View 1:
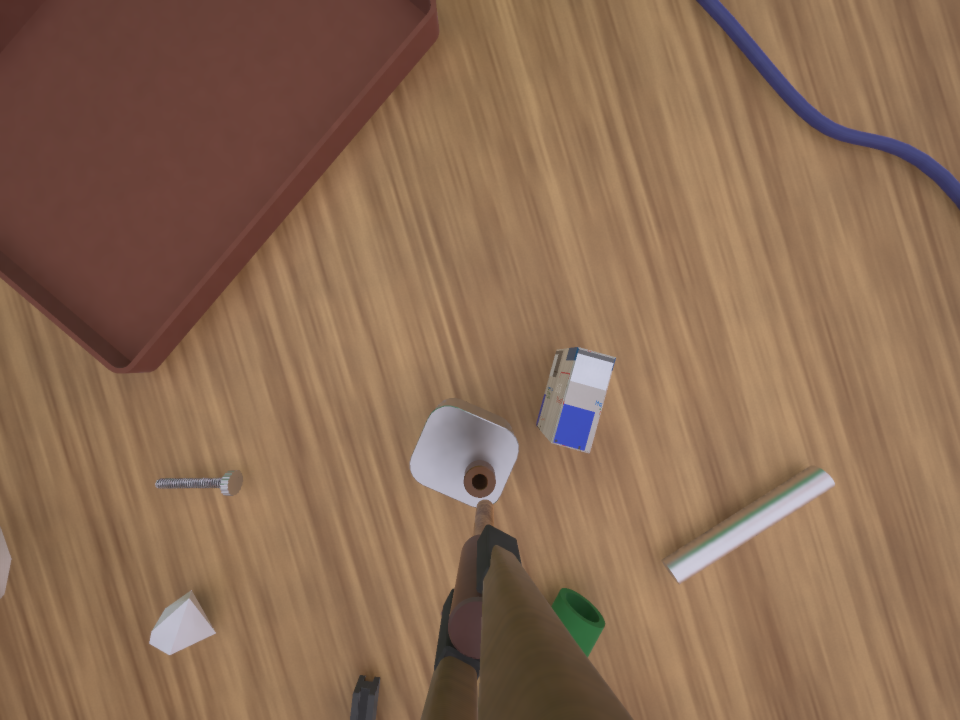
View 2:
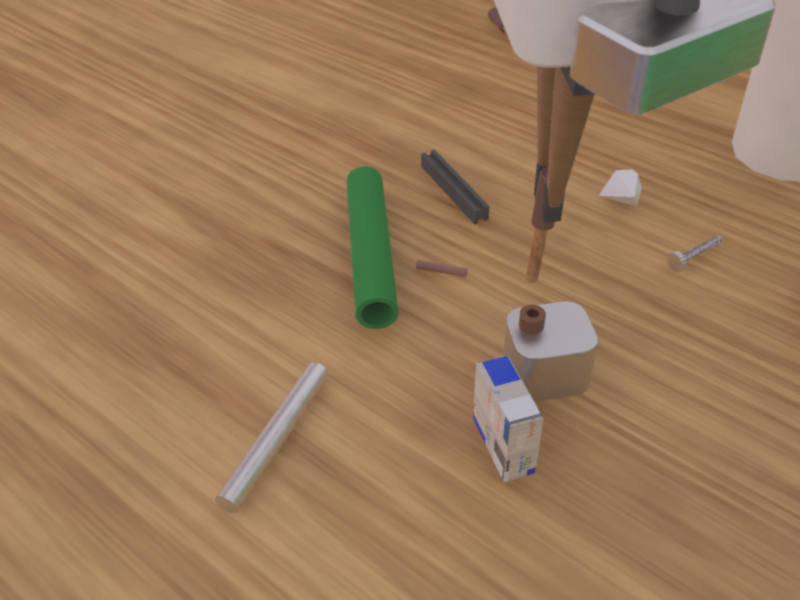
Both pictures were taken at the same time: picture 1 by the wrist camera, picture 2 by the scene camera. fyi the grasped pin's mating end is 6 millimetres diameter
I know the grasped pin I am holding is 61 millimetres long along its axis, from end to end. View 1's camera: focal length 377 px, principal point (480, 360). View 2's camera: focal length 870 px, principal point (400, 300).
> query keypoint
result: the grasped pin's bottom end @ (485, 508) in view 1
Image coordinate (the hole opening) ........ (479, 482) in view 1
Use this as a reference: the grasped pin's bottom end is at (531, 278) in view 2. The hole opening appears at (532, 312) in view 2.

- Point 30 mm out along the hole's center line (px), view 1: (479, 512)
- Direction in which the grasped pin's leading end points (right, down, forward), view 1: [0.03, 0.05, 1.00]
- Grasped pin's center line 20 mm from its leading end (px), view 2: (538, 246)
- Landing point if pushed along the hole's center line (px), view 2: (527, 312)
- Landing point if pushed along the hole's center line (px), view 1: (484, 486)
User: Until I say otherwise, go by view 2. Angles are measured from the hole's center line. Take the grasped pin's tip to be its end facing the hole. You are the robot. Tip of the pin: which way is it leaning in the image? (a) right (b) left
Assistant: b
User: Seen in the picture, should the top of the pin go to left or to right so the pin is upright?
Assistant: left
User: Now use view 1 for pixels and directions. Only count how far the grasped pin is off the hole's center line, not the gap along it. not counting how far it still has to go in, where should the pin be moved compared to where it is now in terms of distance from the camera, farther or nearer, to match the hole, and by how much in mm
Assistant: nearer, 1.7 mm
